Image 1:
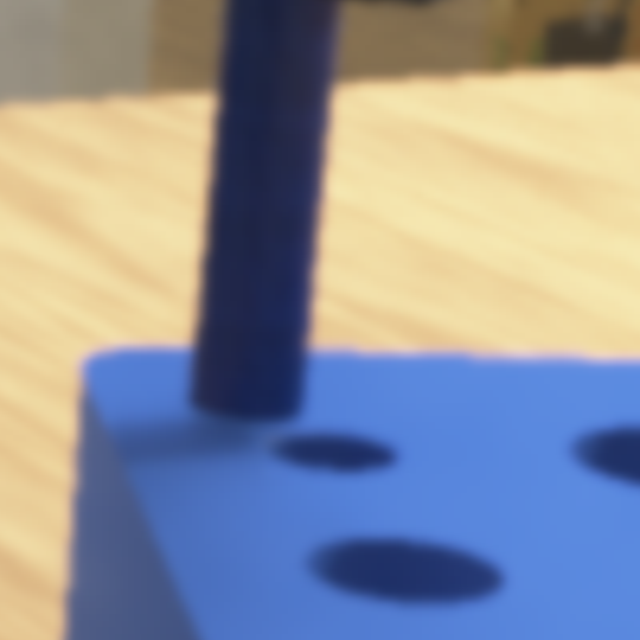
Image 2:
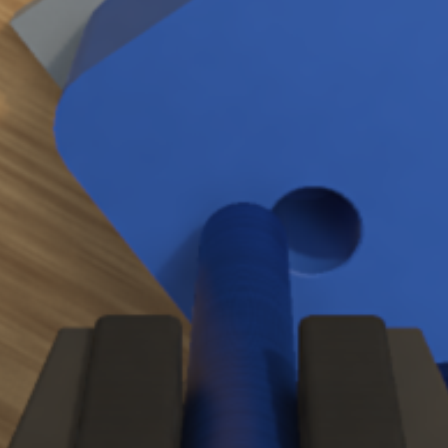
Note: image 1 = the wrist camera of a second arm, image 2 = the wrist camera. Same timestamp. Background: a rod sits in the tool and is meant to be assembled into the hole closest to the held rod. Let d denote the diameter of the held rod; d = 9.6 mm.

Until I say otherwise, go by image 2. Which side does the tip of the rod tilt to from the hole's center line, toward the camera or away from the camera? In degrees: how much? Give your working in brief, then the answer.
Tip at (243, 243)
30 mm back along its center line: (241, 367)
If it were straight, that would be at (244, 386)
The difference has a component of 18.3 px toward the camera
At about 9.81 px/mm, that's 18.3 / 9.81 = 1.9 mm
Its back end leans asin(1.9 / 30) = 4° that way, so its tip points away from the camera
Answer: 4 degrees away
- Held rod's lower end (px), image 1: (245, 407)
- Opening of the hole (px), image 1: (331, 450)
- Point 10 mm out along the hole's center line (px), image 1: (340, 331)
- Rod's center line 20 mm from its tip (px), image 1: (267, 165)
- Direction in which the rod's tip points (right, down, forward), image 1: [-0.08, 0.99, 0.12]
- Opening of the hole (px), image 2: (312, 232)
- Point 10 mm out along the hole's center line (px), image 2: (317, 272)
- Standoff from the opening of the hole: 2.2 mm
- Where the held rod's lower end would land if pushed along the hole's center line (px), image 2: (243, 235)
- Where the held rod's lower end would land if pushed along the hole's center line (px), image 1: (243, 433)

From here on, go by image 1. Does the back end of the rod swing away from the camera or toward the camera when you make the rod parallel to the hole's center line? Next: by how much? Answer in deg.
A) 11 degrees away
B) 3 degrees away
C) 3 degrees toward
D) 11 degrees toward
C

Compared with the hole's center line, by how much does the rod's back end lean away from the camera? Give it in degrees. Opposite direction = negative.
3
